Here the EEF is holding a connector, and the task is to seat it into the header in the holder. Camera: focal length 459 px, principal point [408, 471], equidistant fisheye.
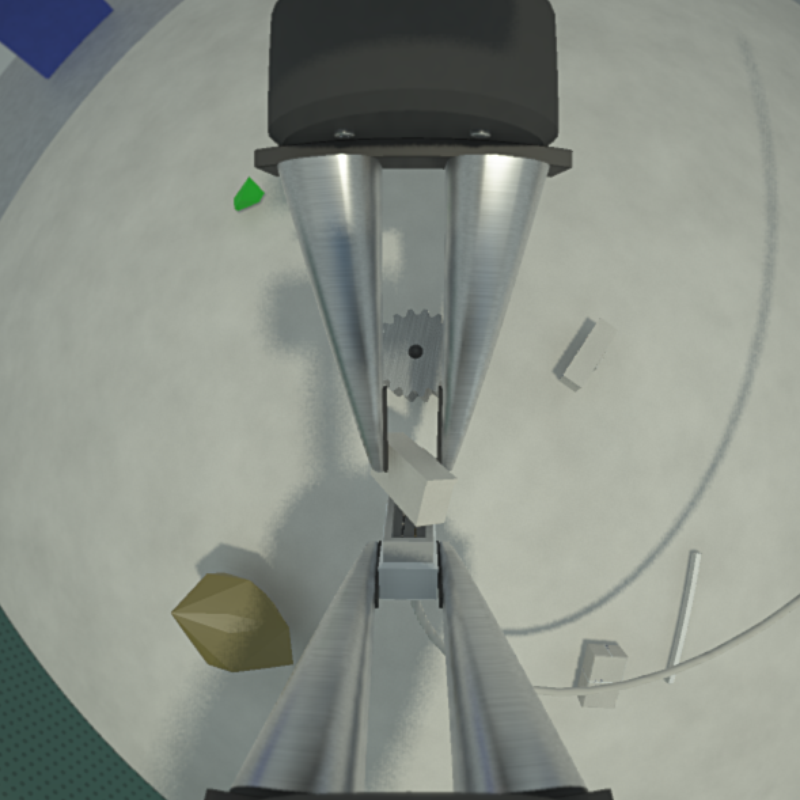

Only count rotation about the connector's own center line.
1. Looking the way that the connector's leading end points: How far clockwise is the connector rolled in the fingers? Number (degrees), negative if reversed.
-29
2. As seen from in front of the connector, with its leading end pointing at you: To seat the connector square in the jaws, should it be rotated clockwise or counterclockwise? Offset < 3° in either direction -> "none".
Counterclockwise
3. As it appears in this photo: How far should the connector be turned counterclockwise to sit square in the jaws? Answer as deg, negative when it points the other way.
-29
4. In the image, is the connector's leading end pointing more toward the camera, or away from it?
Away
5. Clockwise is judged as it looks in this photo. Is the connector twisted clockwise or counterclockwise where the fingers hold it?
Counterclockwise
